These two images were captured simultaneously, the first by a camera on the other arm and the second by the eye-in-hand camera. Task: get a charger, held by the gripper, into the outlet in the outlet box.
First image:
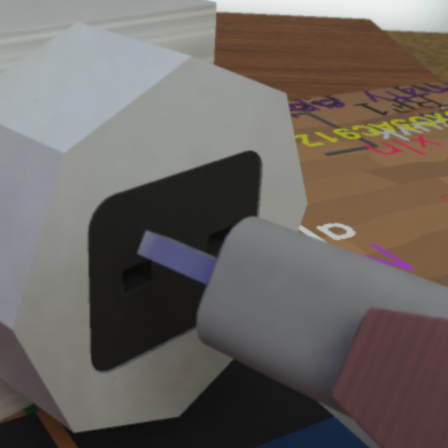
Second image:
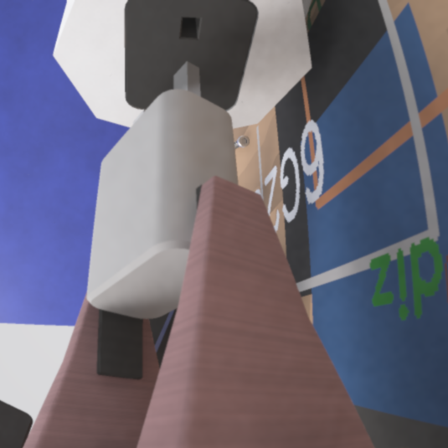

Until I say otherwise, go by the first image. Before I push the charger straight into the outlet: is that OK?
No. Tilt the charger's tail end 2° down in the image, pivoting on its leading end. Turn it 30° counterclockwise, as seen from its tail end. Move the charger 1 mm down in the image and 9 mm away from the camera. Then guide it straight in.
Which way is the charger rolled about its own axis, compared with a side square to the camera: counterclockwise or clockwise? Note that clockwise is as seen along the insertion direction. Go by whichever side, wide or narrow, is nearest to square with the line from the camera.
counterclockwise
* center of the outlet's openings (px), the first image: (182, 258)
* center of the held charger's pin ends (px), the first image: (190, 256)
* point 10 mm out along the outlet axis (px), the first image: (220, 277)
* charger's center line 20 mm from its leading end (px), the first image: (280, 294)
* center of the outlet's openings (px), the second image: (186, 58)
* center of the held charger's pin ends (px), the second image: (164, 94)
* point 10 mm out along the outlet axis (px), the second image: (188, 81)
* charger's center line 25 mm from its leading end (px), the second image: (162, 160)
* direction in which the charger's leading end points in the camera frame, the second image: [0.02, -0.87, 0.49]
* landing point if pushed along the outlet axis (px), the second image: (163, 74)
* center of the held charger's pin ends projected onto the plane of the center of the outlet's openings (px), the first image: (156, 239)
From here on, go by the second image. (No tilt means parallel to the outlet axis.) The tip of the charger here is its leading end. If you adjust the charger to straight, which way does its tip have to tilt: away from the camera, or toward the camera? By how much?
Toward the camera, 2 degrees
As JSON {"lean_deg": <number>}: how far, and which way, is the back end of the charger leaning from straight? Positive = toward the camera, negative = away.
{"lean_deg": 2}
